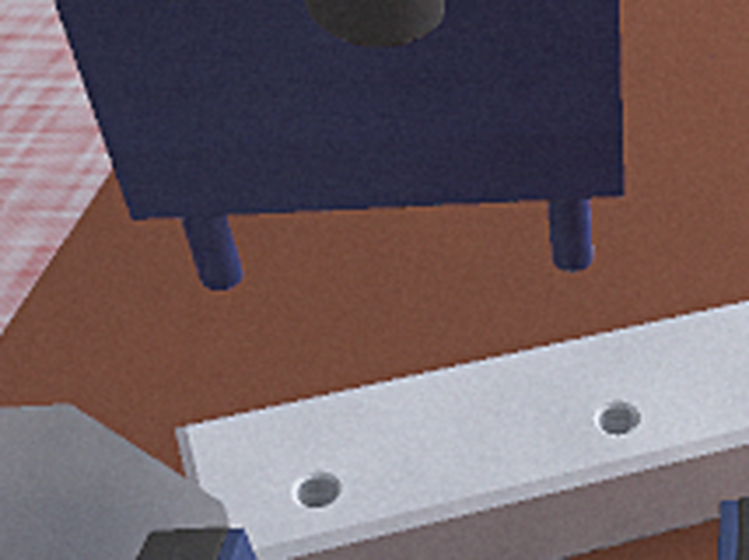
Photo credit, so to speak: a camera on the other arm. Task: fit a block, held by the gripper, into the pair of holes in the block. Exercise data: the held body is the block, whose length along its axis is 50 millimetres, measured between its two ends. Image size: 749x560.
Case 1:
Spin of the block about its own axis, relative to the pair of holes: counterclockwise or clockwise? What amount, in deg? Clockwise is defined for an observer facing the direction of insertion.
Clockwise, 14°
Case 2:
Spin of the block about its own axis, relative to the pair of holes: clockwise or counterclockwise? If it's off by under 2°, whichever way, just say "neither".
Clockwise
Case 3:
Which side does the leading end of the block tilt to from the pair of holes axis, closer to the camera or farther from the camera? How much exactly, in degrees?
Farther, 1°
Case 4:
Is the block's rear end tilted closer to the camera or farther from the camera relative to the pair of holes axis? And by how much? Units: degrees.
Closer, 1°
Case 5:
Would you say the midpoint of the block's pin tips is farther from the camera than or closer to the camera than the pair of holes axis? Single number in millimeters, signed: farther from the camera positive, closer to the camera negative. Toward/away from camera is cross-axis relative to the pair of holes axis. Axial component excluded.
3.1
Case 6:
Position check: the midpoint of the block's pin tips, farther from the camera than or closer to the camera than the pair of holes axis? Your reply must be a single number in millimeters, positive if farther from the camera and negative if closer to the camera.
3.1
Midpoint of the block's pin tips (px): [400, 271]
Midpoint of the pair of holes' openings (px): [471, 452]
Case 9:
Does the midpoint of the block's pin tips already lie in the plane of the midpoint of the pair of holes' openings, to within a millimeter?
No
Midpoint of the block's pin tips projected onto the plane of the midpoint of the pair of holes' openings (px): [425, 439]
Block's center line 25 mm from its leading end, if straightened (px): [369, 69]
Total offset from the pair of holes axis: 5.9 mm
